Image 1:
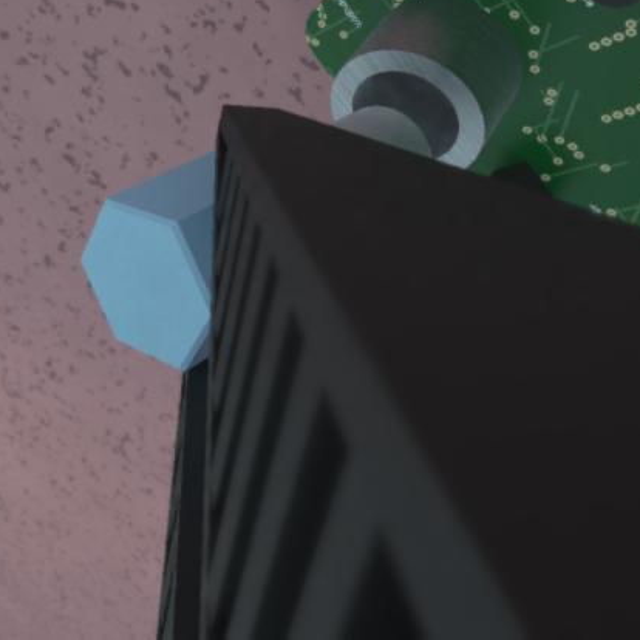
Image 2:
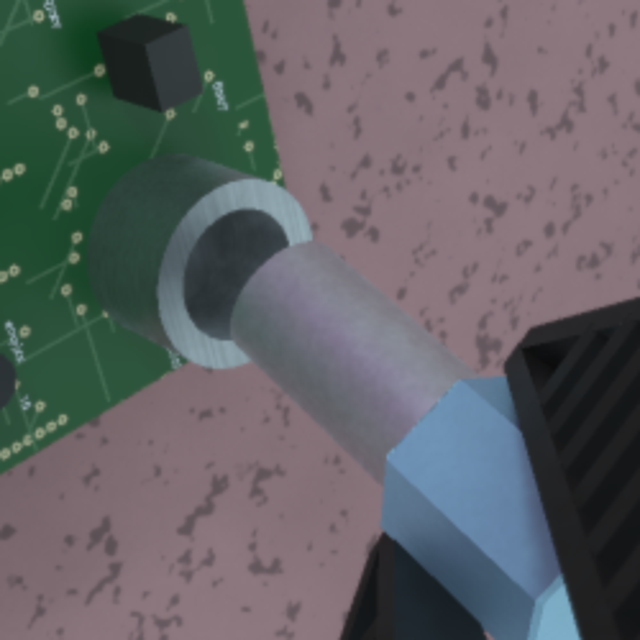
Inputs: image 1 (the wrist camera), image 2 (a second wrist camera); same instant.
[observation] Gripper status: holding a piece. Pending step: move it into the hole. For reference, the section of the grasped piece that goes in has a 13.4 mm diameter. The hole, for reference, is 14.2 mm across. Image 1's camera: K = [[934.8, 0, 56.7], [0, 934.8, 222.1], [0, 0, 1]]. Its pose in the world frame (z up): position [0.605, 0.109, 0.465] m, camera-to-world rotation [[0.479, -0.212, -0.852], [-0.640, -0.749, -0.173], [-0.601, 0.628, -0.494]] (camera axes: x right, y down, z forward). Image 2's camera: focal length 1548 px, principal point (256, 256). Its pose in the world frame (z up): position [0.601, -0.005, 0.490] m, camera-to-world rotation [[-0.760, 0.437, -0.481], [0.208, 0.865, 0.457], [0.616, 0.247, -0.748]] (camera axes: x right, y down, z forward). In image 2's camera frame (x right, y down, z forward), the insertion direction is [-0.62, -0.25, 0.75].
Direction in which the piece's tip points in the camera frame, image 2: [-0.60, -0.54, 0.58]
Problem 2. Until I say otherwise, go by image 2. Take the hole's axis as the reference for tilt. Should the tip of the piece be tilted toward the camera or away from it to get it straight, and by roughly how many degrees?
Away from the camera, 11°
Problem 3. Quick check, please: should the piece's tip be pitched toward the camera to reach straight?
No
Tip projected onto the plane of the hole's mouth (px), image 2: (230, 275)
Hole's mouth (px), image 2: (238, 274)
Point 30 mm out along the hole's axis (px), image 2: (443, 361)
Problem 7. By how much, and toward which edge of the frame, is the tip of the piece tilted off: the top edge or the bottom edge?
16° toward the top edge
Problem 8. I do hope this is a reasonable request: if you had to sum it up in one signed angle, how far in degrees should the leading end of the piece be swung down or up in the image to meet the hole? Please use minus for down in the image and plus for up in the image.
-16°
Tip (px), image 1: (381, 158)
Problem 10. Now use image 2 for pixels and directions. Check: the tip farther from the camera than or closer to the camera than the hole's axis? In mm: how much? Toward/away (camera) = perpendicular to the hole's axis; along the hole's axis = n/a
Closer, 0.9 mm
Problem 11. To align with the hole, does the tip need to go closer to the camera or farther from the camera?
Farther
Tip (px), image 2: (284, 298)
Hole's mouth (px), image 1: (403, 117)
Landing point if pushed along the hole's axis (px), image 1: (411, 117)
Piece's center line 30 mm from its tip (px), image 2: (495, 489)
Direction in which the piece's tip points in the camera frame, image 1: [0.75, -0.33, 0.57]
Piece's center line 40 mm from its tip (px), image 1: (161, 276)
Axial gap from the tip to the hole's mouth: 8.8 mm
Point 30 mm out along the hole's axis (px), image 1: (293, 268)
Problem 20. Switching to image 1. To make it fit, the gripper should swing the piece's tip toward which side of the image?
Left
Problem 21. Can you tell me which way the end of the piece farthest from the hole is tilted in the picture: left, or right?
Left
